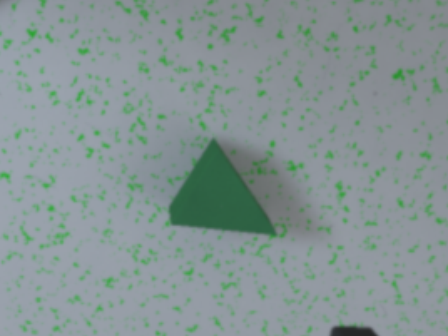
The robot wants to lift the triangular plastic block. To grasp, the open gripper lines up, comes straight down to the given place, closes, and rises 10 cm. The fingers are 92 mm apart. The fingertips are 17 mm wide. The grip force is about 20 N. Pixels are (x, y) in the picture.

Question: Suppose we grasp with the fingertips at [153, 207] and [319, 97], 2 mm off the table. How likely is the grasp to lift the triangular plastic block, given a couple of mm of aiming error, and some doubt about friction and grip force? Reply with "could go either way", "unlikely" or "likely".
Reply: could go either way
